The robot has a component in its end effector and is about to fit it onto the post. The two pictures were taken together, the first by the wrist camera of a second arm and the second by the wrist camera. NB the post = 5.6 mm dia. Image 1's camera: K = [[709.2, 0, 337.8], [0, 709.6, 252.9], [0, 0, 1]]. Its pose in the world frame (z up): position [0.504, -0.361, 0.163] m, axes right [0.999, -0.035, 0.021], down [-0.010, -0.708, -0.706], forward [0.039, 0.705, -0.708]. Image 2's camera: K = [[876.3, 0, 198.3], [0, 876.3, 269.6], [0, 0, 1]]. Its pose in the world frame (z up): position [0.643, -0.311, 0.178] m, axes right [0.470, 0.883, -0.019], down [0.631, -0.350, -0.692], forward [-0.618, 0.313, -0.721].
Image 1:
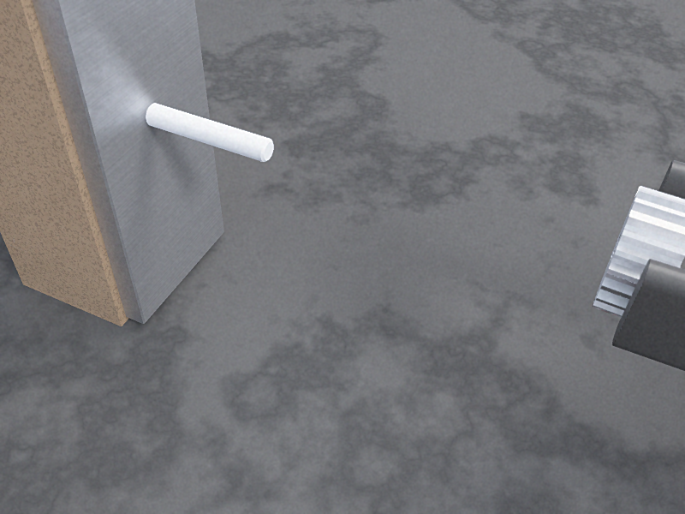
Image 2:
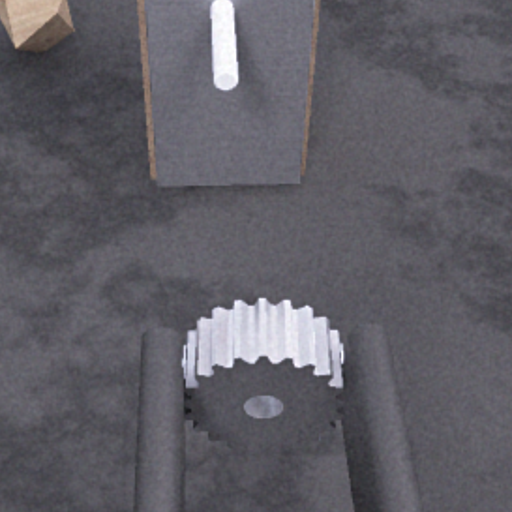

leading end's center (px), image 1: (615, 247)
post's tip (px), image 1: (268, 151)
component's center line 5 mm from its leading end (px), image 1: (640, 255)
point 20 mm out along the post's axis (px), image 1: (346, 175)
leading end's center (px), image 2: (262, 350)
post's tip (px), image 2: (225, 81)
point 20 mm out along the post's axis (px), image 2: (228, 135)
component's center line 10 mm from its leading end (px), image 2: (263, 400)
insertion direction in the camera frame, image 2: [-0.01, -0.72, 0.69]
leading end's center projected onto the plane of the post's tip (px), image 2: (242, 80)
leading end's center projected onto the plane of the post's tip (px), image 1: (276, 141)
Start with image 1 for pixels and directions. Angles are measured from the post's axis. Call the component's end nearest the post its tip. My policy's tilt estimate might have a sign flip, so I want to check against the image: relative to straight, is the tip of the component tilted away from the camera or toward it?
The tip is tilted away from the camera.
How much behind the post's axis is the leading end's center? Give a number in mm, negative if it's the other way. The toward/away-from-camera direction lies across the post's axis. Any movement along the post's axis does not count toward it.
2.7
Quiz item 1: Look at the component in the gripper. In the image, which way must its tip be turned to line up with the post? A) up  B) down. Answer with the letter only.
B
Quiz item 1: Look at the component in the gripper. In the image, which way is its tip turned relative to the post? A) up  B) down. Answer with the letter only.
A
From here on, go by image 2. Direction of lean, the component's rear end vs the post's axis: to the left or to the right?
left
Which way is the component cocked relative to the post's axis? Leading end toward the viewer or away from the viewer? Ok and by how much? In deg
0°
